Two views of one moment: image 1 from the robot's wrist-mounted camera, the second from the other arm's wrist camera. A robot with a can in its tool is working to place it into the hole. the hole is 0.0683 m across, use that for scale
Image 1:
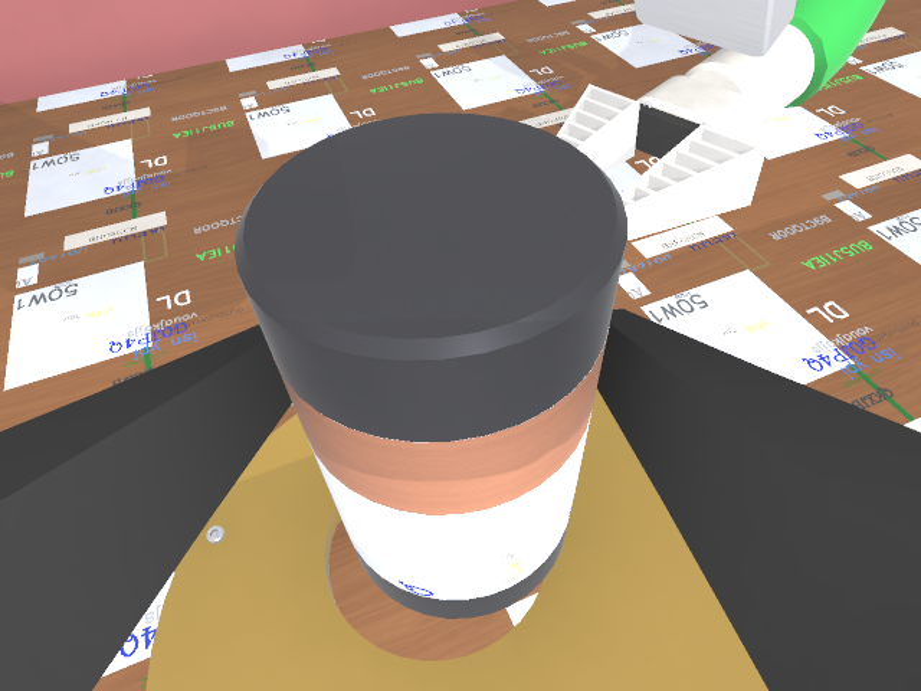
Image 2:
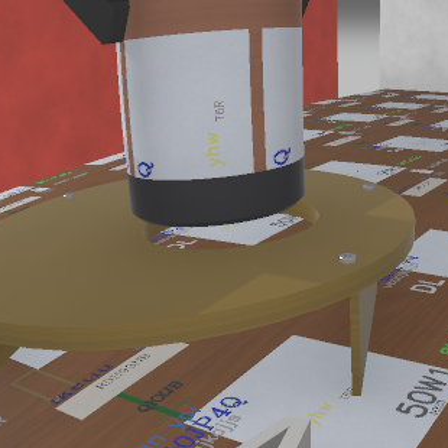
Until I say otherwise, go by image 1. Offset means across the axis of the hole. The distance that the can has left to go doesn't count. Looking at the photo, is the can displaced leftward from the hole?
No

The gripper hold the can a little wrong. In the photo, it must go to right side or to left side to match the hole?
Left side

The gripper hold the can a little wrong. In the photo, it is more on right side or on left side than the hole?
Right side

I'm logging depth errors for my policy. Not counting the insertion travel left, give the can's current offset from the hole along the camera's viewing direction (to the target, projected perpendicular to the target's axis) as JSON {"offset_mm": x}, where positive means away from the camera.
{"offset_mm": 4}

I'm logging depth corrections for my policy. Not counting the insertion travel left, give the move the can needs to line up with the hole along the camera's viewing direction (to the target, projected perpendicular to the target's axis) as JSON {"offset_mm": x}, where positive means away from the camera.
{"offset_mm": -4}

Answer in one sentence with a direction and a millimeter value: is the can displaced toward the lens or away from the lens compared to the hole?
It is displaced 4 mm away from the lens.
